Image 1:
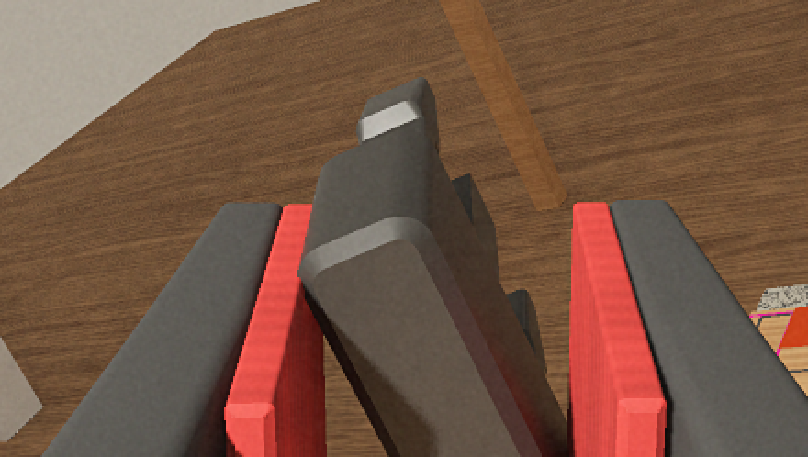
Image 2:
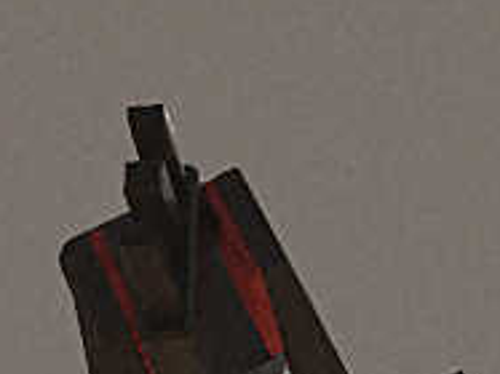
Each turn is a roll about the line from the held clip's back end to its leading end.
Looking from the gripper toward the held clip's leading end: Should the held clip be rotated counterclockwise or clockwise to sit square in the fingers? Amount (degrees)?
clockwise, 24°

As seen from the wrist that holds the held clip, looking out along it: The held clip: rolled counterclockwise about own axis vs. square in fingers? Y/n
yes
